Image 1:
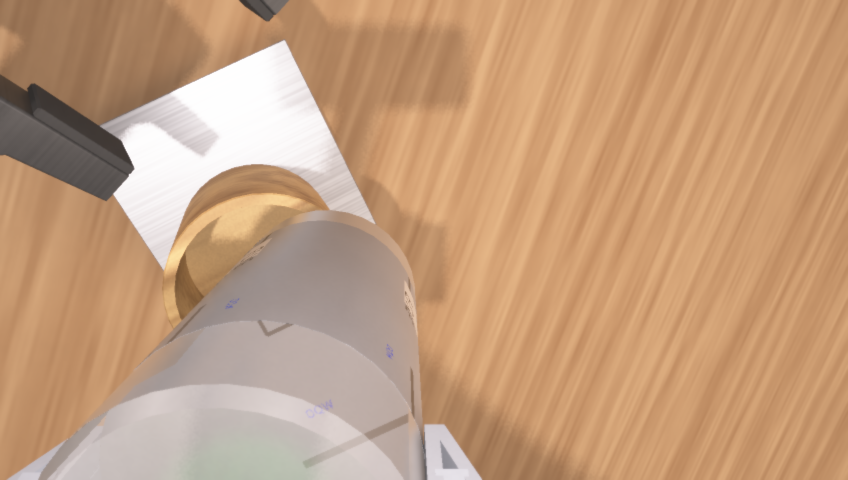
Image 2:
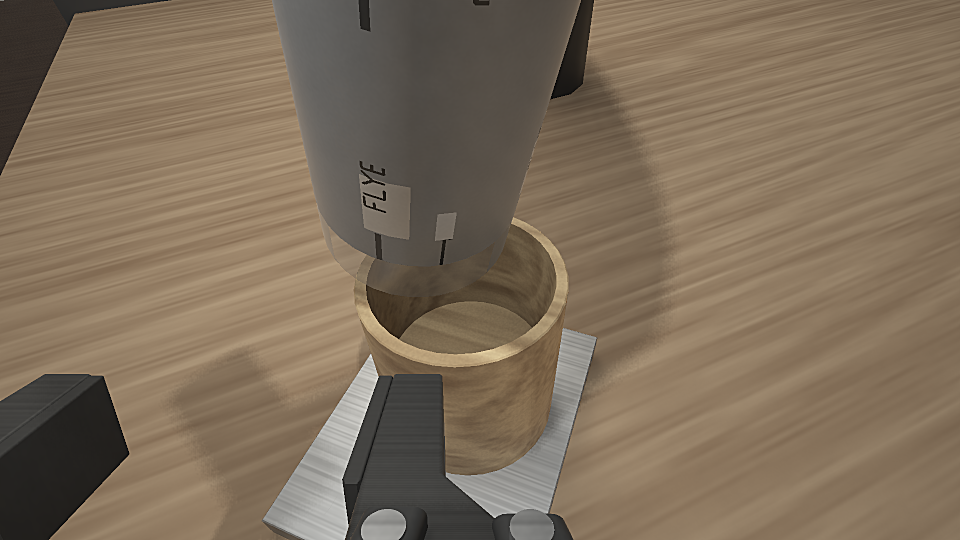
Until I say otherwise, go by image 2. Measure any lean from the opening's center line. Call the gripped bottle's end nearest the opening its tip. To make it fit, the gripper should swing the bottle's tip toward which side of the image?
Right
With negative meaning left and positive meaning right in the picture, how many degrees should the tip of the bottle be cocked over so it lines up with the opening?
8°
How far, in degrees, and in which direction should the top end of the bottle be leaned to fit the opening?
8° to the left
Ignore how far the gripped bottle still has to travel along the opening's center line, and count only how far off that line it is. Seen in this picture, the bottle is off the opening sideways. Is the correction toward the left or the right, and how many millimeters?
Toward the right, 10.5 mm
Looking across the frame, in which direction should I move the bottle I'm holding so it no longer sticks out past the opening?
To the right.
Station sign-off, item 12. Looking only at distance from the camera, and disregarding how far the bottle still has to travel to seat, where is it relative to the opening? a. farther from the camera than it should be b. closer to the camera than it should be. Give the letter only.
a
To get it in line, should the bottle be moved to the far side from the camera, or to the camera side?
To the camera side, 14.6 mm.
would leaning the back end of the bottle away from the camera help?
yes
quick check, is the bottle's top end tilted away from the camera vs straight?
no
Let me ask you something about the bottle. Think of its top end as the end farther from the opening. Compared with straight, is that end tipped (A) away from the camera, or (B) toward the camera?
B
